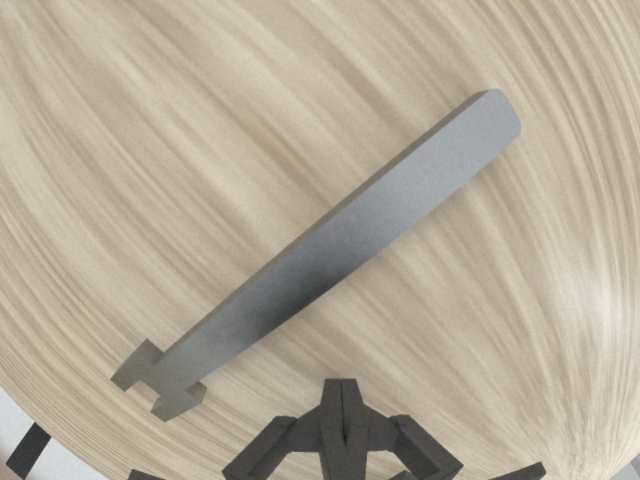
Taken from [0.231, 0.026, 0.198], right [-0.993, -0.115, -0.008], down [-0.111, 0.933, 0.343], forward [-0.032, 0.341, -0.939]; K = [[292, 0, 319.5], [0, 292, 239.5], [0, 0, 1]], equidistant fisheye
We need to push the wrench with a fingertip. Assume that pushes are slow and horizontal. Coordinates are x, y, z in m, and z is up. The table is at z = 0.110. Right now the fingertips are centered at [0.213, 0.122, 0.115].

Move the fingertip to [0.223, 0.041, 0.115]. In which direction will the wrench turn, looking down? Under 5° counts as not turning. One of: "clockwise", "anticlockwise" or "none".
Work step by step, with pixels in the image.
The push goes from [339, 389] to [345, 192].
In the image, it goes mostly up.
The center of mass is at [247, 314].
The push's line passes right of the center of mass.
Pushing up, right of the center of mass, turns it counterclockwise.
Answer: anticlockwise
